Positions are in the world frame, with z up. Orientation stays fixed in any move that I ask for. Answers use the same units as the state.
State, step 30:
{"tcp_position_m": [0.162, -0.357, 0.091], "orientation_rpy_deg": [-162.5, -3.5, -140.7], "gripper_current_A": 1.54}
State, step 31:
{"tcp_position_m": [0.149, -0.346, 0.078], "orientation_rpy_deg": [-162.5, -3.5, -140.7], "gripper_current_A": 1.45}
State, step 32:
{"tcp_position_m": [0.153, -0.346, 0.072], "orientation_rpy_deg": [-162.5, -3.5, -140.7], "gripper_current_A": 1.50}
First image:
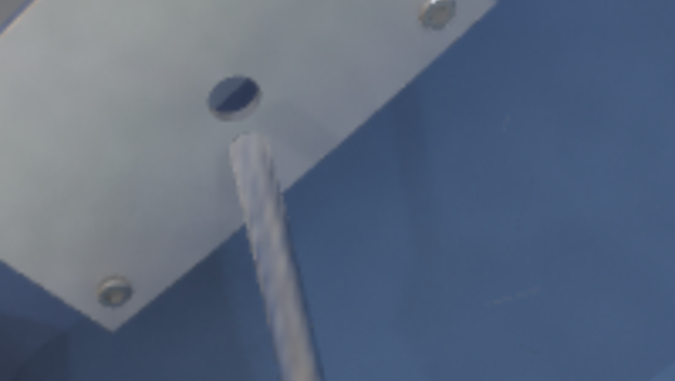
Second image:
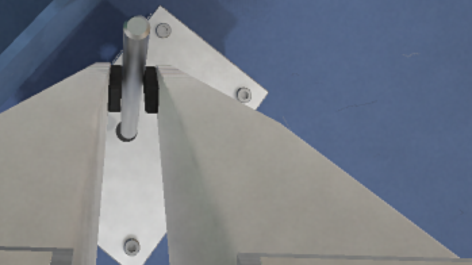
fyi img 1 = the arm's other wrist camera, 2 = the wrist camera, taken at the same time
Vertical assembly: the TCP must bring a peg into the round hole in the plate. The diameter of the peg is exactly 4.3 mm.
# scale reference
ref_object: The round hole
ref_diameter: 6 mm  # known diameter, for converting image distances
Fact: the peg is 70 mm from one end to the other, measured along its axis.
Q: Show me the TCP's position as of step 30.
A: [0.162, -0.357, 0.091]
